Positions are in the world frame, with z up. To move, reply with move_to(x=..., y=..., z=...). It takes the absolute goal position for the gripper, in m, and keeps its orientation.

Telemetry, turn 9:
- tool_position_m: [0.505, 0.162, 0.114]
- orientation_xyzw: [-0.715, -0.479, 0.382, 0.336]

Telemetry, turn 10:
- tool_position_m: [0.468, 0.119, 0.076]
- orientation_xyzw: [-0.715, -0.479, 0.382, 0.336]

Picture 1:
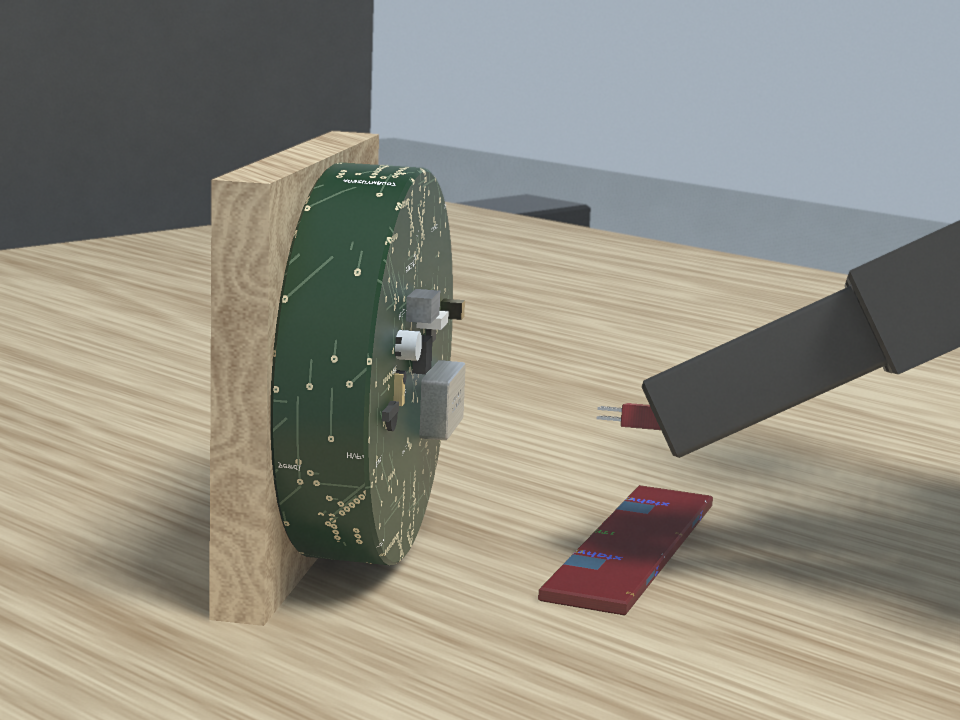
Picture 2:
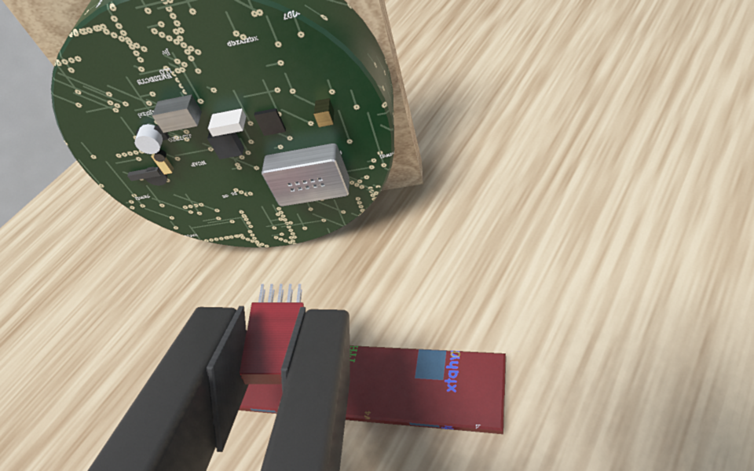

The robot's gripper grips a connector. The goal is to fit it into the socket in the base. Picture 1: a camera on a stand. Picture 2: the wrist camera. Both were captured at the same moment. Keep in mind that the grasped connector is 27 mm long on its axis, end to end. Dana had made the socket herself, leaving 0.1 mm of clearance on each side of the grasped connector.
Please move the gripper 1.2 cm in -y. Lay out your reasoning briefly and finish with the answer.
Now at [0.468, 0.119, 0.076]
Move by [0.000, -0.012, 0.000]
x: 0.468 + 0.000 = 0.468
y: 0.119 - 0.012 = 0.107
z: 0.076 + 0.000 = 0.076
So: move_to(x=0.468, y=0.107, z=0.076)
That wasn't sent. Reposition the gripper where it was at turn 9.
move_to(x=0.505, y=0.162, z=0.114)
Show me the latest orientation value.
[-0.715, -0.479, 0.382, 0.336]
